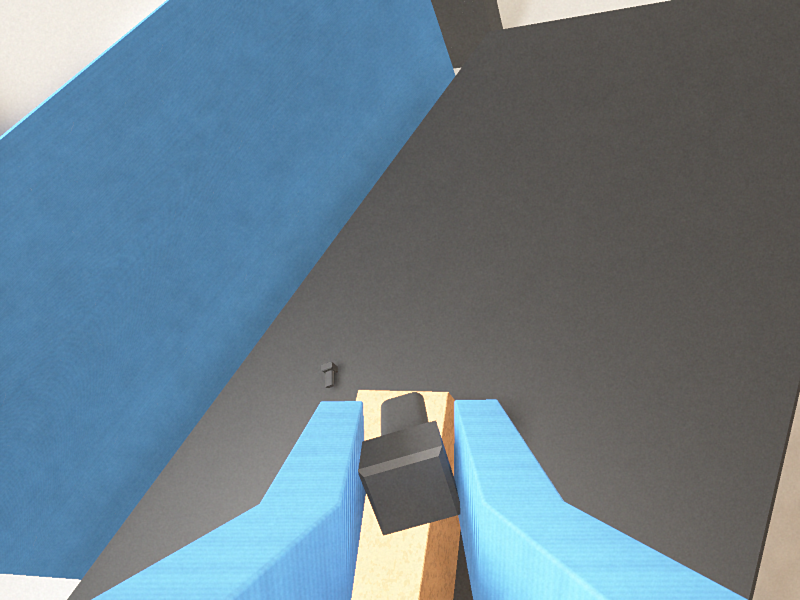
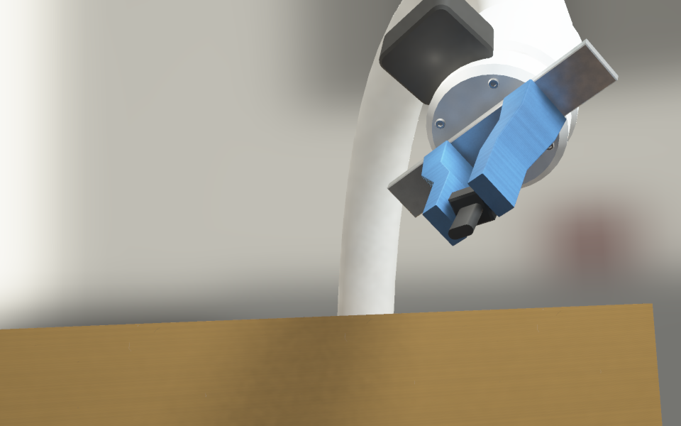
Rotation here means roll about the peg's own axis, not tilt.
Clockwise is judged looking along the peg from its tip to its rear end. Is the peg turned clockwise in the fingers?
yes
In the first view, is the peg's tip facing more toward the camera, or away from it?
away
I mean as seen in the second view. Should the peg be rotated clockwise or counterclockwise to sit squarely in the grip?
counterclockwise
